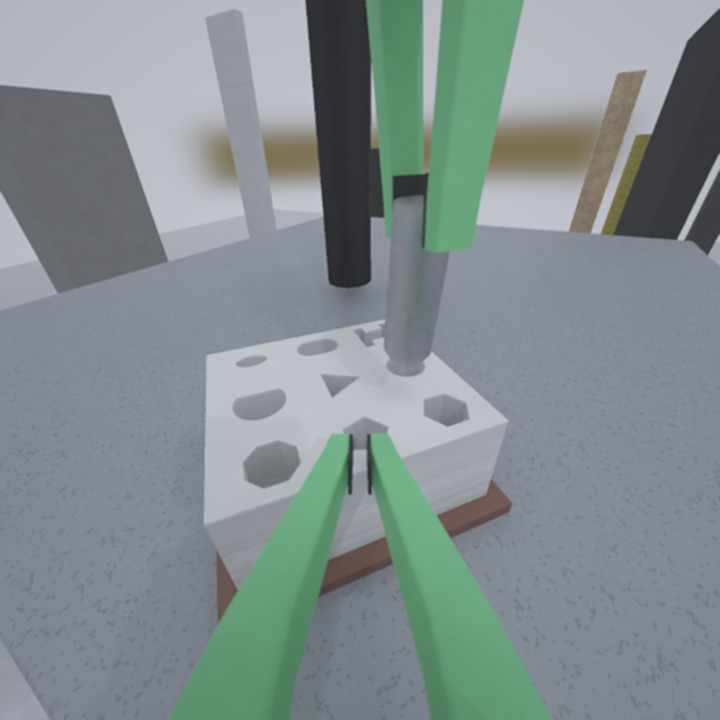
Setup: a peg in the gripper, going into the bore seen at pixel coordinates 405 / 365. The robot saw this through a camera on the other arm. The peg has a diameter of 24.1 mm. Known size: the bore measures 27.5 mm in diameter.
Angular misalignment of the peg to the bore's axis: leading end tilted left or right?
Left
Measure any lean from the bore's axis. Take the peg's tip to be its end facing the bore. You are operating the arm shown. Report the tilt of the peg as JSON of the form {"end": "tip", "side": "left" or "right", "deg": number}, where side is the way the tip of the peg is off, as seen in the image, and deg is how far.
{"end": "tip", "side": "left", "deg": 2.9}
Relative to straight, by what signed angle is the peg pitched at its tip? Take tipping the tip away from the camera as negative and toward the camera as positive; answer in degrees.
-5.6°
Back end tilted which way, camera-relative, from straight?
Toward the camera.
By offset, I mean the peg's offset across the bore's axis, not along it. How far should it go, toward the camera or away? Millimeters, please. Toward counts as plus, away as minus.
-47.0 mm
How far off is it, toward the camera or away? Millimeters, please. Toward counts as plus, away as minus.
+47.0 mm
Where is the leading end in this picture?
[404, 368]
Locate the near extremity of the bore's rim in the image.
[404, 376]
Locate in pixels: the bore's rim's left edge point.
[385, 364]
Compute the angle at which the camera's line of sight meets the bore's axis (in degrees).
56.0
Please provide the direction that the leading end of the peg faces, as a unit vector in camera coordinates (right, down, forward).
[-0.01, 0.77, 0.63]
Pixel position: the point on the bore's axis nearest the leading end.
[407, 328]
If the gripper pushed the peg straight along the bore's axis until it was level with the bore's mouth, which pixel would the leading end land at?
[402, 410]
